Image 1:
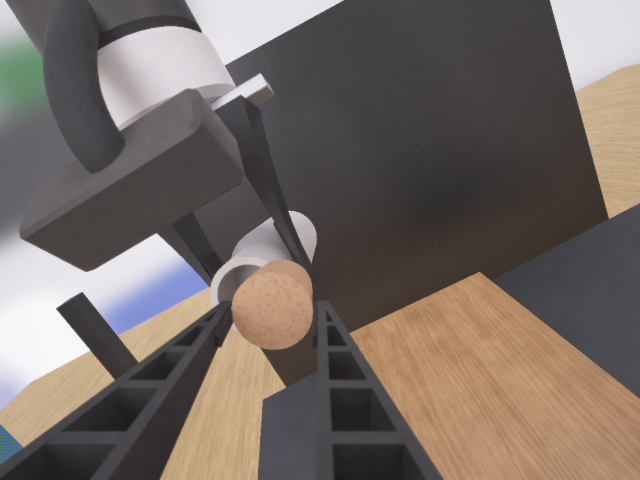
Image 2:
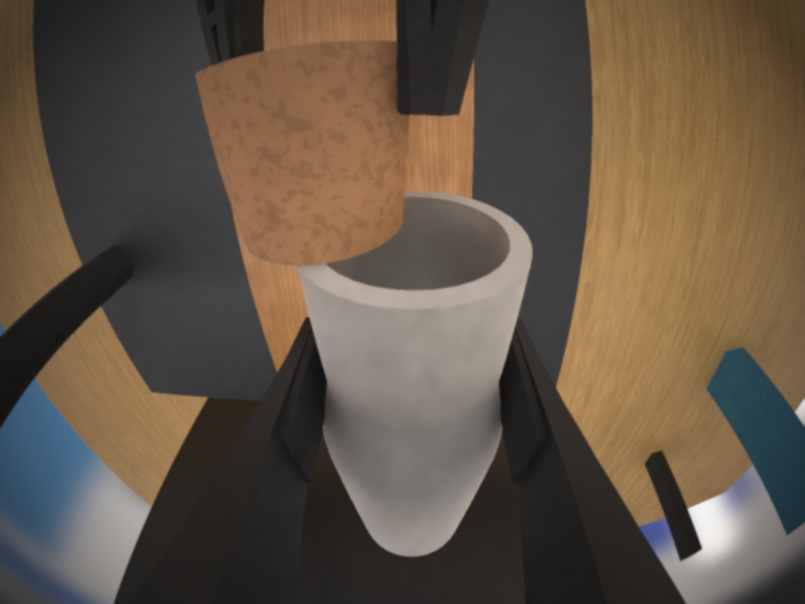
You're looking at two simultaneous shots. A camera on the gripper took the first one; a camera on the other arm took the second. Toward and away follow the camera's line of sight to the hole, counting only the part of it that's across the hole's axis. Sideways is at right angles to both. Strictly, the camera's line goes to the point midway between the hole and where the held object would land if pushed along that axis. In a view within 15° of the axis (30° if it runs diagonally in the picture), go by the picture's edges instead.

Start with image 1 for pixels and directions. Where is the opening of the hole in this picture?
(249, 296)

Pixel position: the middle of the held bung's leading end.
(282, 288)

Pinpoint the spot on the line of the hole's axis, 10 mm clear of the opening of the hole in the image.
(244, 304)

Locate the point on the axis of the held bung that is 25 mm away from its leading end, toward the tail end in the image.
(272, 311)

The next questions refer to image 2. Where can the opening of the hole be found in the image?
(413, 232)

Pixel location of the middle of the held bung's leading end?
(322, 222)

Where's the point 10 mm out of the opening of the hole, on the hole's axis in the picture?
(413, 165)

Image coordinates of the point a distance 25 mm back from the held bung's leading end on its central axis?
(304, 58)

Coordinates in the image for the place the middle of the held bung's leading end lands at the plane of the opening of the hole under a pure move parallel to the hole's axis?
(323, 223)

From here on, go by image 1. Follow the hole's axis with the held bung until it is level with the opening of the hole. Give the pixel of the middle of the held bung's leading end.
(282, 288)

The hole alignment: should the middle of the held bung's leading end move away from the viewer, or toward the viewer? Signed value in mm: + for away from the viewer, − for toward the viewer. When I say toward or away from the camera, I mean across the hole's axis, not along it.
10

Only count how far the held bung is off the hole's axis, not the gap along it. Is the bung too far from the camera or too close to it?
Too close to the camera, by 10 mm.

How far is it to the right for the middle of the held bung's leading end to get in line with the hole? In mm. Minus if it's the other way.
-10

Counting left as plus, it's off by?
-10 mm
